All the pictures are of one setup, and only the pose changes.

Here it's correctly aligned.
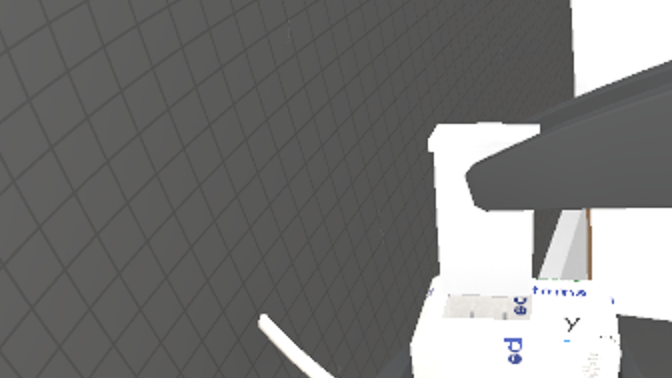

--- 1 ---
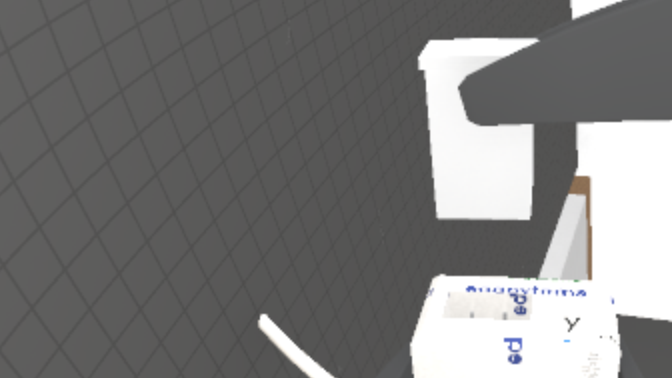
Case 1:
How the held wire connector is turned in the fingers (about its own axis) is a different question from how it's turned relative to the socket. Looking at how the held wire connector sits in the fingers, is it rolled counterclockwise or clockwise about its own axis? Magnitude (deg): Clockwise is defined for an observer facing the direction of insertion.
0°

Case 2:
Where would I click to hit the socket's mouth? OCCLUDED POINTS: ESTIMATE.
(488, 305)

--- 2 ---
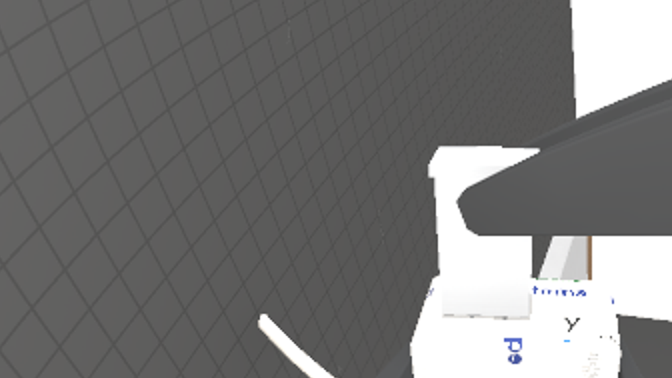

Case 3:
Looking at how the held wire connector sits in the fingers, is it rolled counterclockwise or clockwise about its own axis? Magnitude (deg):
Counterclockwise, 11°

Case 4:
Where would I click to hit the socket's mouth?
(488, 305)

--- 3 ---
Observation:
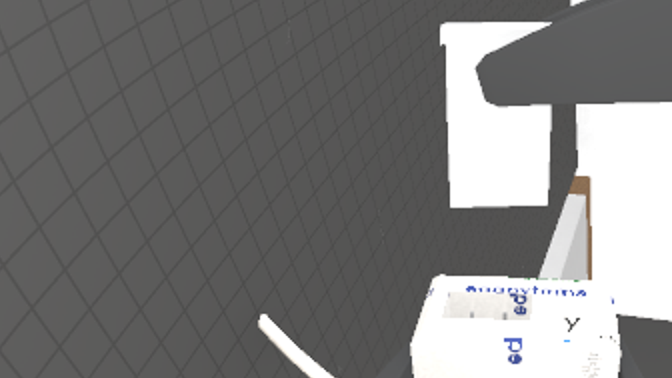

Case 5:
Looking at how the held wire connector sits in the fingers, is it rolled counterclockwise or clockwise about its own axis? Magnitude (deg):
Counterclockwise, 8°

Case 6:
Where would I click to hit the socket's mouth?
(488, 305)

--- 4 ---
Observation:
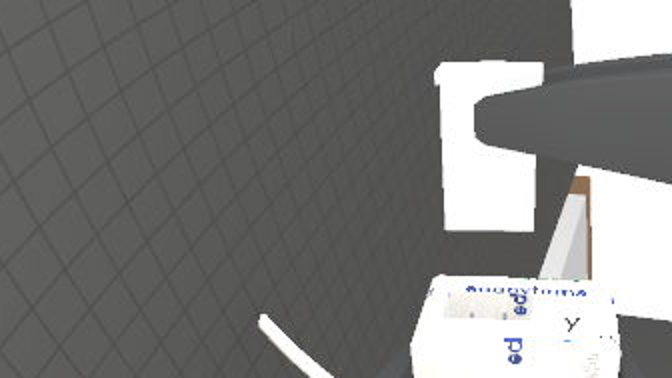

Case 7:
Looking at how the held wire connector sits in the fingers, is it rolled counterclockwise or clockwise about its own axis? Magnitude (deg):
Counterclockwise, 1°

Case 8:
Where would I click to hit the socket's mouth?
(488, 305)
